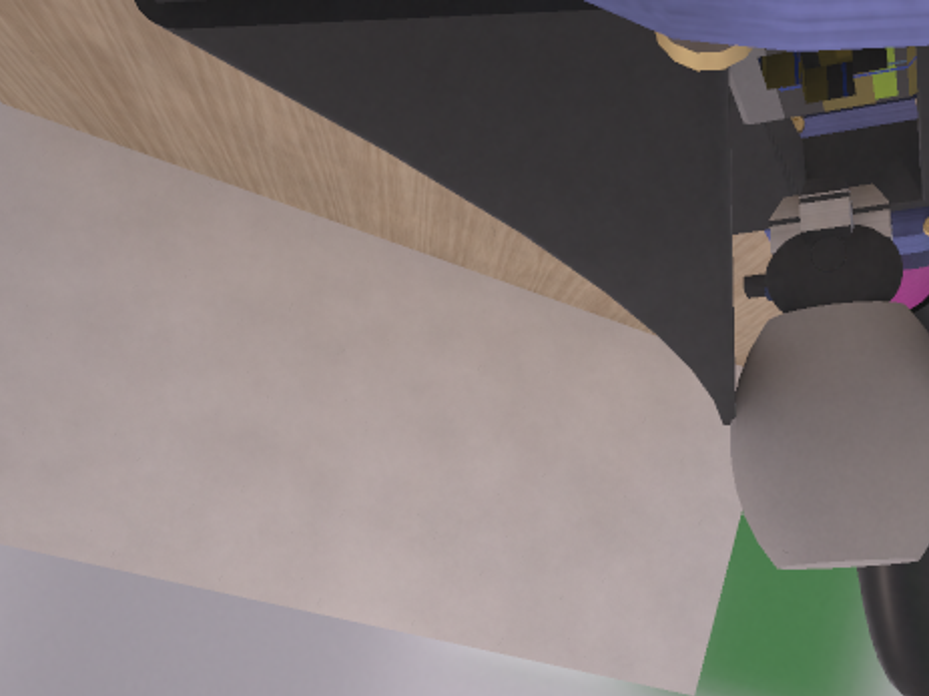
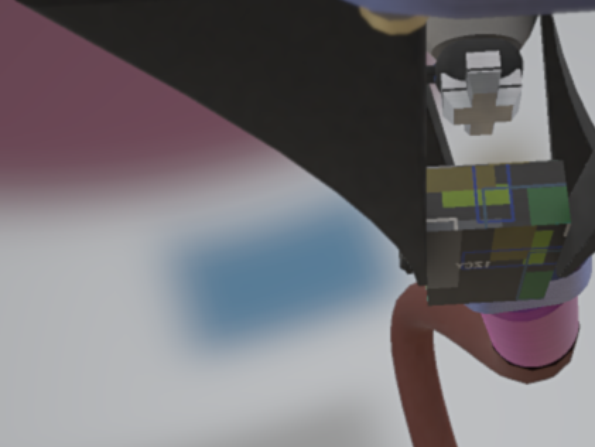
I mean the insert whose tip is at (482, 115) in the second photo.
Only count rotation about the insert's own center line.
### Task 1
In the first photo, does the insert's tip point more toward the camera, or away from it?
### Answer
Away
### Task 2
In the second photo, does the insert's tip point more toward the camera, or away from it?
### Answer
Toward
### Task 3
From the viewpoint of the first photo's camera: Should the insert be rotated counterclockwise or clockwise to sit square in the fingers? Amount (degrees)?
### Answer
Clockwise, 12°
